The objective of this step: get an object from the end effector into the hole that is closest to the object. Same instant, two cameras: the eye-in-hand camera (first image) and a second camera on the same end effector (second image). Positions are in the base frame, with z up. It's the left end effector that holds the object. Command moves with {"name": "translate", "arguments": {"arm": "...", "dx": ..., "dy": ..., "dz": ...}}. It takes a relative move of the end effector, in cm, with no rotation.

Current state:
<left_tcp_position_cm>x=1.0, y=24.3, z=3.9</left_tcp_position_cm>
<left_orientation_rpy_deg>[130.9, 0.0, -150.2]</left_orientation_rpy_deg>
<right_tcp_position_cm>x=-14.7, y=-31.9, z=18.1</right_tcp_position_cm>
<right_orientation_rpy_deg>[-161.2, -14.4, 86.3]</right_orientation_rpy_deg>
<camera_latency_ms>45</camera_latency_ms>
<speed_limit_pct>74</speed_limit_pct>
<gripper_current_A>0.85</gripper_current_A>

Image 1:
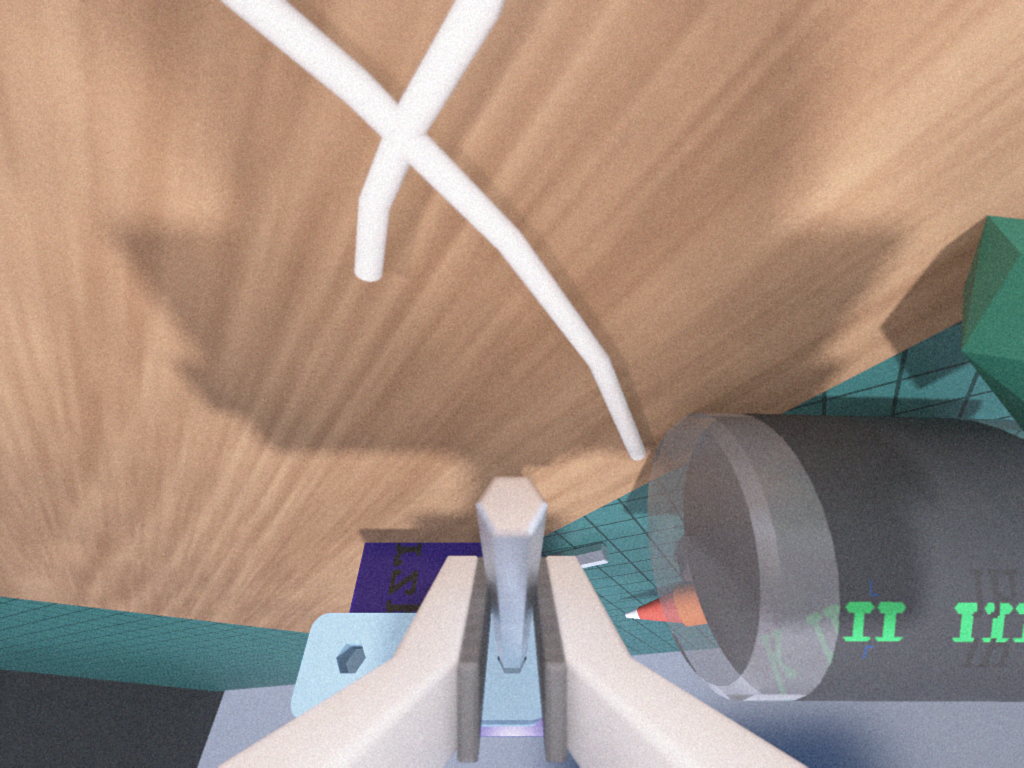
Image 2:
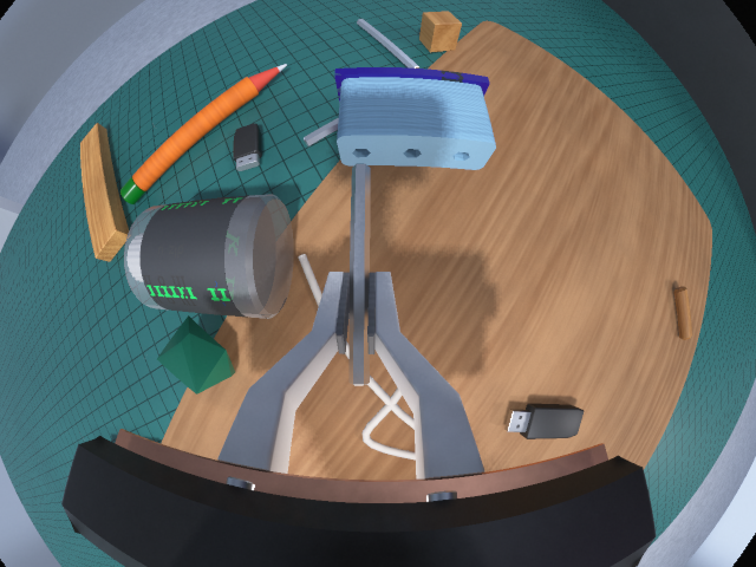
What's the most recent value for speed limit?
74%
